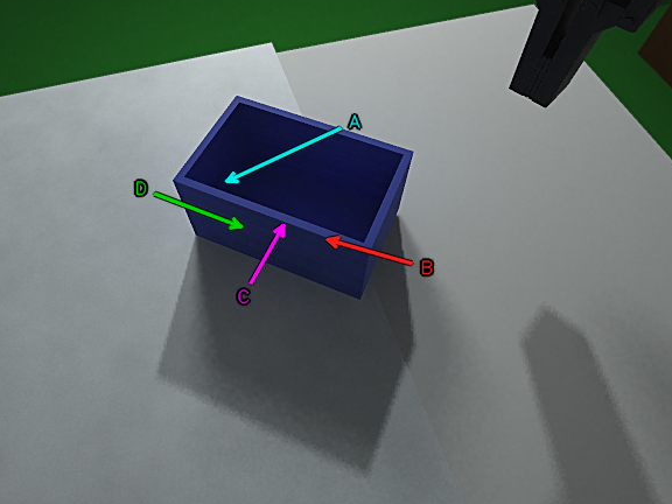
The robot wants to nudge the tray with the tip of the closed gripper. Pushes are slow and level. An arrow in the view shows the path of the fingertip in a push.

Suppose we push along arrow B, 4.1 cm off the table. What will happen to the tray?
It slides, and turns clockwise by about 20° (seen from above).
